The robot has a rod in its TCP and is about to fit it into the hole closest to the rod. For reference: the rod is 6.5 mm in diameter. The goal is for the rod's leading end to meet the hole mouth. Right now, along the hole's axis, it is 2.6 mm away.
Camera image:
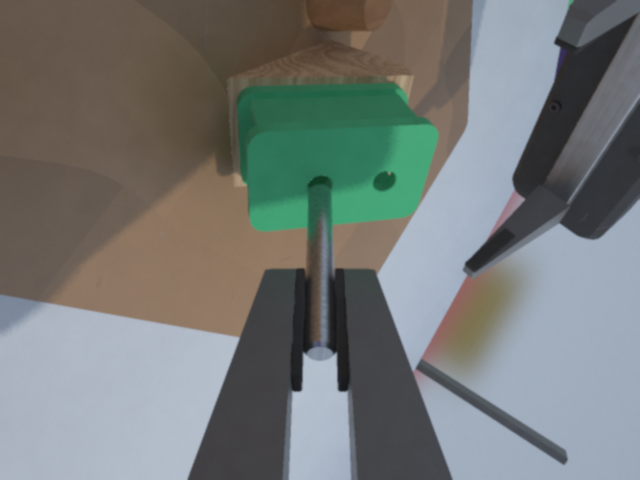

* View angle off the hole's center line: 39 degrees
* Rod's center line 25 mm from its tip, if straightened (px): (345, 254)
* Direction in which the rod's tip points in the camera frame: [0.00, -0.69, 0.72]
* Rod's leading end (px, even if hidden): (319, 192)
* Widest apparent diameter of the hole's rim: 25 px
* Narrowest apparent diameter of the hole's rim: 20 px
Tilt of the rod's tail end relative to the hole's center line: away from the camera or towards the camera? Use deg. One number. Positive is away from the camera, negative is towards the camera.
-4
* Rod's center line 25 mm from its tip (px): (319, 256)
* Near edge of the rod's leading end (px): (317, 185)
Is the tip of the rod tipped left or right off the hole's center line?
Right
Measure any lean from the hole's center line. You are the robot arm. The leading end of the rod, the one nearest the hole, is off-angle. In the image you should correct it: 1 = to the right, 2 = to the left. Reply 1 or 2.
2
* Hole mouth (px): (319, 186)
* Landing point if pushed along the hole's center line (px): (317, 186)
